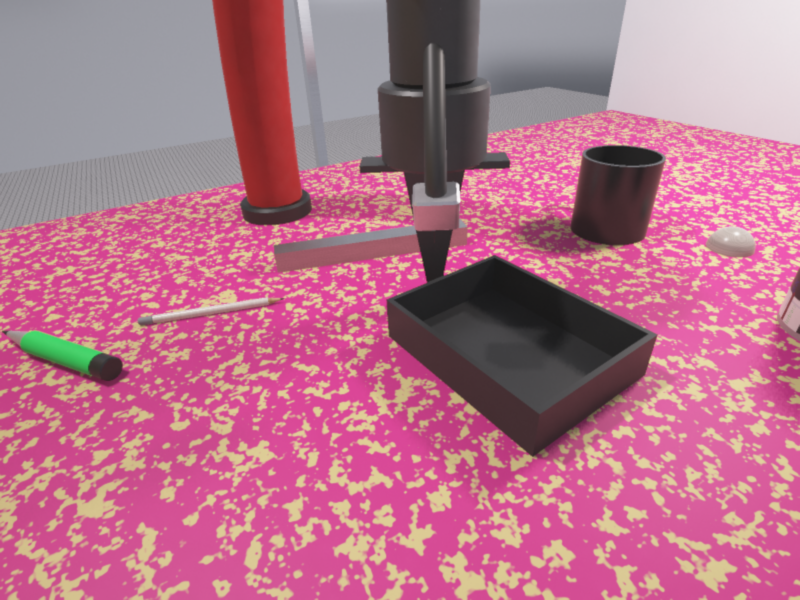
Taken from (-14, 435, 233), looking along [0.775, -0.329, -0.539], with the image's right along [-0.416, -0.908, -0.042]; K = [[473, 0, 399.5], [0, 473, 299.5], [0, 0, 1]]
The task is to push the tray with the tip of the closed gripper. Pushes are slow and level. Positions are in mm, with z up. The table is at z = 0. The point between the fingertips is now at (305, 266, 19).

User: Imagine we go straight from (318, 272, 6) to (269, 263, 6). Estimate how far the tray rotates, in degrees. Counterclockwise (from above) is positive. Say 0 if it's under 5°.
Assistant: 0
